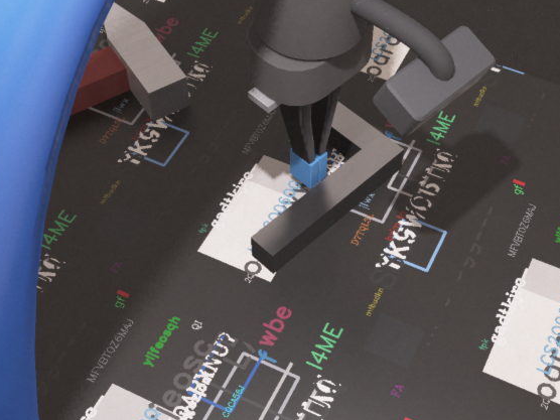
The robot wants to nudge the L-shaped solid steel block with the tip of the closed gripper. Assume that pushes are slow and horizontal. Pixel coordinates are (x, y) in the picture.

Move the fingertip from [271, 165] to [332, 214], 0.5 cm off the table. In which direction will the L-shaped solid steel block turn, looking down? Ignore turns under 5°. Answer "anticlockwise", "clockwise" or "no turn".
anticlockwise
